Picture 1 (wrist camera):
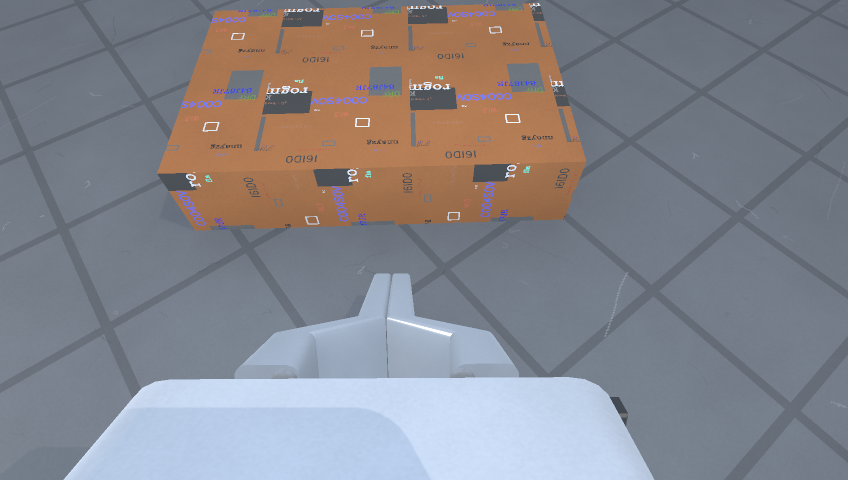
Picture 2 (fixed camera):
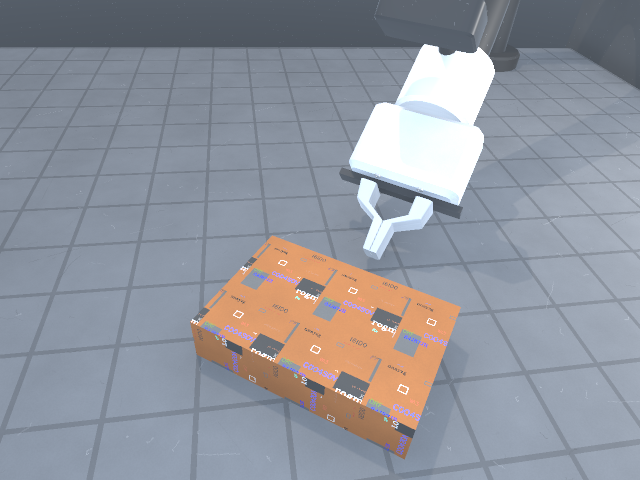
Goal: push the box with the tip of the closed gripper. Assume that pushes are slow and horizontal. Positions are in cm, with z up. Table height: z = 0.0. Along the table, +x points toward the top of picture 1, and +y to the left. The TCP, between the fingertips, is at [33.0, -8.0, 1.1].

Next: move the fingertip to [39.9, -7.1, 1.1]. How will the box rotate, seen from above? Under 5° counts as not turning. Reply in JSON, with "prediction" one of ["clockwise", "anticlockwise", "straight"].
{"prediction": "straight"}

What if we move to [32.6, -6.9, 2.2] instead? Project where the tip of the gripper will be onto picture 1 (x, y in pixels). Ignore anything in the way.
[353, 301]

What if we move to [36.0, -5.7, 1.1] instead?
[329, 226]

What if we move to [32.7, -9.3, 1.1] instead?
[438, 312]

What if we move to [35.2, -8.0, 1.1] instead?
[395, 243]
